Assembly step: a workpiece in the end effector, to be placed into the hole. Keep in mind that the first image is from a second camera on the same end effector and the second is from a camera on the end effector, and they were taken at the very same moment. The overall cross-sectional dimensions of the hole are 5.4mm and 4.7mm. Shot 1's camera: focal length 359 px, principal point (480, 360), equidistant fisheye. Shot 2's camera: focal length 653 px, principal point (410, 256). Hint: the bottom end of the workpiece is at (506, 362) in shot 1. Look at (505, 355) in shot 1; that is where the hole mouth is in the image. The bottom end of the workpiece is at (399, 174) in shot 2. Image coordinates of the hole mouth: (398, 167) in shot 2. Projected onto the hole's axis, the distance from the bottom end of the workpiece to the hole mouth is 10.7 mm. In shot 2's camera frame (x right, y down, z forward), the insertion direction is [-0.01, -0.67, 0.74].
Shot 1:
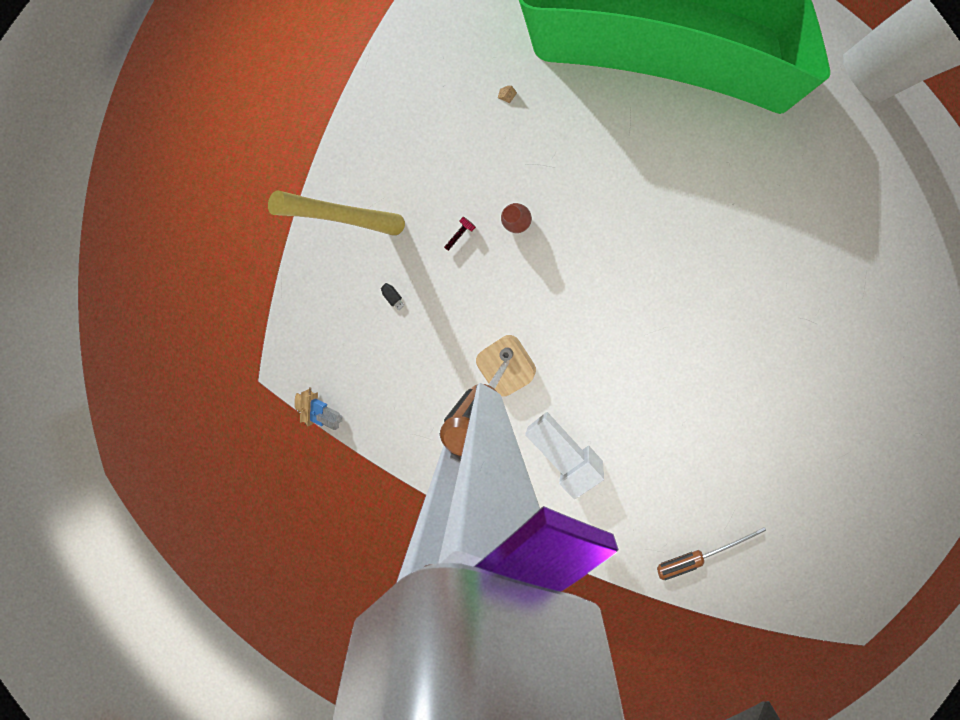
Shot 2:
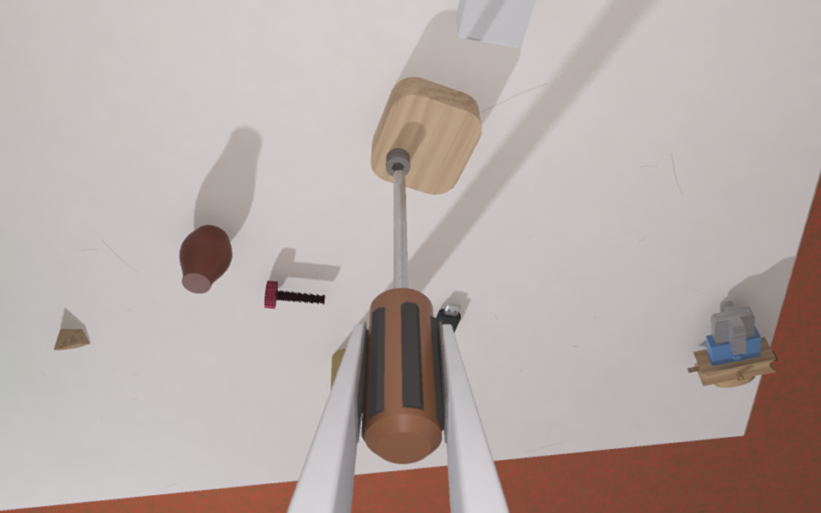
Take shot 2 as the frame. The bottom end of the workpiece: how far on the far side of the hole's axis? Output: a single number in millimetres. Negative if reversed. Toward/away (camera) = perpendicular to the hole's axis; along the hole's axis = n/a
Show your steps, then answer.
Shot 2: tip at (399, 174), hole at (398, 167)
Shot 1: tip at (506, 362), hole at (505, 355)
Let g be the gap along the axis, d the offset away from shot 2's camera, and s the offset to the right in shot 2
s ≈ 0.5 mm
In shot 2 it looks 2.7 mm out along the axis: 0.57 g + 0.82 d = 2.7
In shot 1 it looks 4.1 mm across the axis (right is positive): -1.0 d + 0.09 s = 4.1
Solving: g = 10.6 mm, d = -4.1 mm
Answer: -4.1

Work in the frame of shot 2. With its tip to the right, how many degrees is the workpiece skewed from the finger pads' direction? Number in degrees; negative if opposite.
-1

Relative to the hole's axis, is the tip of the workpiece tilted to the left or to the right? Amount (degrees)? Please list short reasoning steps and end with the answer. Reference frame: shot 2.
Tip at (399, 174)
50 mm back along its center line: (400, 254)
If it were straight, that would be at (398, 259)
The difference has a component of 2.1 px to the right
At about 2.96 px/mm, that's 2.1 / 2.96 = 0.7 mm
Its back end leans asin(0.7 / 50) = 1° that way, so its tip points to the left
Answer: Left, 1°

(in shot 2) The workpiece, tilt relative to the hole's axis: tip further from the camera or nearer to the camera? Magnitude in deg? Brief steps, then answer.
Tip at (399, 174)
50 mm back along its center line: (400, 254)
If it were straight, that would be at (398, 259)
The difference has a component of 5.4 px nearer to the camera
At about 2.19 px/mm, that's 5.4 / 2.19 = 2.5 mm
Its back end leans asin(2.5 / 50) = 3° that way, so its tip points further from the camera
Answer: Further, 3°

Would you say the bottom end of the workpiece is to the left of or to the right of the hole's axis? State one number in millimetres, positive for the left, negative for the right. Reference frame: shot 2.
-0.5

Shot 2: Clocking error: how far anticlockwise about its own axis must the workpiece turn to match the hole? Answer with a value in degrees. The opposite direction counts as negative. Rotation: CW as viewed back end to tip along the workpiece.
2

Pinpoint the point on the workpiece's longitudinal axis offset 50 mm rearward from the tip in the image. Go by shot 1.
(493, 383)

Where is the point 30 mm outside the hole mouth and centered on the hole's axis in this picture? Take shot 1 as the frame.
(497, 364)

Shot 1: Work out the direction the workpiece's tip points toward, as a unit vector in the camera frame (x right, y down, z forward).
[0.24, -0.27, 0.93]

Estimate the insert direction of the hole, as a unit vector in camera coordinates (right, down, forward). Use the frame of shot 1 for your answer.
[0.27, -0.23, 0.94]

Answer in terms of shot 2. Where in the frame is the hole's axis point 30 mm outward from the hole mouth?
(397, 212)

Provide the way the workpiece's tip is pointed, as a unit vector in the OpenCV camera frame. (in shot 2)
[-0.02, -0.64, 0.77]

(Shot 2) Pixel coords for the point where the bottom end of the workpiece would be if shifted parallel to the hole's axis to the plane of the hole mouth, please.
(399, 159)

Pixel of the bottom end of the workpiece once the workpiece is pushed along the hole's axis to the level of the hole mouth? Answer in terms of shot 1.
(509, 358)

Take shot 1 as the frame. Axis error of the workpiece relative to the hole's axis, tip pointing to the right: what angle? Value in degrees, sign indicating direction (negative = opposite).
-2

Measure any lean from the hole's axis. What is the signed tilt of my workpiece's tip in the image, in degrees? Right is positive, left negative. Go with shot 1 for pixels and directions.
-2°
